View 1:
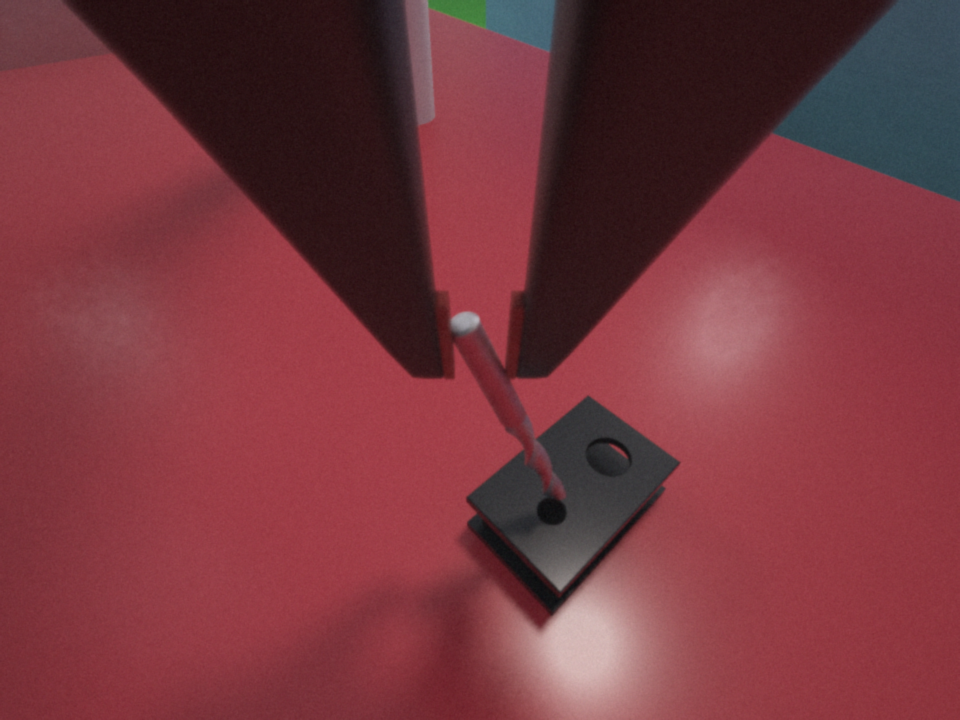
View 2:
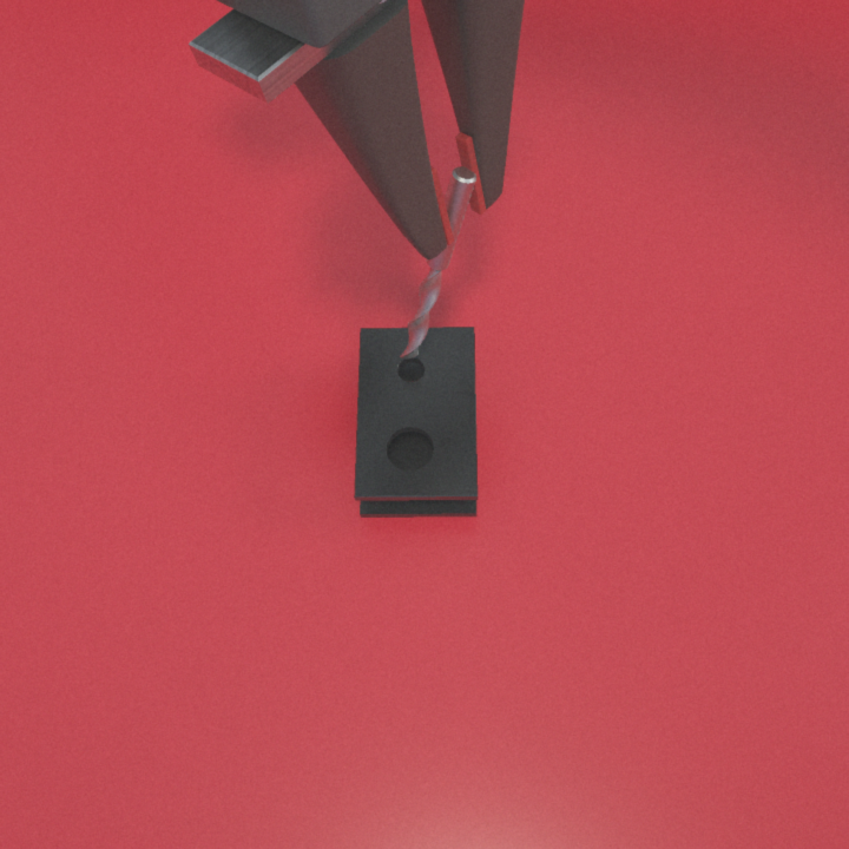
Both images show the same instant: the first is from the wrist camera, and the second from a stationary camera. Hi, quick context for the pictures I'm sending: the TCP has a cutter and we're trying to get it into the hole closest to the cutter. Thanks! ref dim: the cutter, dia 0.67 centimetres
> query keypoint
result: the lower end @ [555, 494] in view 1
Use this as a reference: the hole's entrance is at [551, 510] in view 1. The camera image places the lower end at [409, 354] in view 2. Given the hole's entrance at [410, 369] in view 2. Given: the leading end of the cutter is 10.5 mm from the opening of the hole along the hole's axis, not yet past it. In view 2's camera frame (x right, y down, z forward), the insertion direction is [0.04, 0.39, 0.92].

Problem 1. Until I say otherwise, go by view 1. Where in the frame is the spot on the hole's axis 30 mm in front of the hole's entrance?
[563, 459]

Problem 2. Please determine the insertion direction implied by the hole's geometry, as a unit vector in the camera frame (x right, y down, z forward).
[0.00, 0.68, 0.73]

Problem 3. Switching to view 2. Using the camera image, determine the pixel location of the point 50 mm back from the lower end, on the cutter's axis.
[444, 238]

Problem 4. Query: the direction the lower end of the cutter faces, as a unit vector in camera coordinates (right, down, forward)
[-0.21, 0.60, 0.77]

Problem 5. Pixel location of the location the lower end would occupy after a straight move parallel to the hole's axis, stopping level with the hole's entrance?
[410, 369]

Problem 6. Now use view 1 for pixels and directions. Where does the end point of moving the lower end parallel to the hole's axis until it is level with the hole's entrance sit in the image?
[551, 510]

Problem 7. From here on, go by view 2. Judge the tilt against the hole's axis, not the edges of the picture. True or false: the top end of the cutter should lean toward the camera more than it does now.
True

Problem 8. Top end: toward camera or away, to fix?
toward

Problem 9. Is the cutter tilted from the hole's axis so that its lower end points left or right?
left

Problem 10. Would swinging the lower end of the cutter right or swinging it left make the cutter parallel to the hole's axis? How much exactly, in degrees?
right, 16 degrees

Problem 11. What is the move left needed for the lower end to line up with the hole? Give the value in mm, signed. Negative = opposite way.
0.0
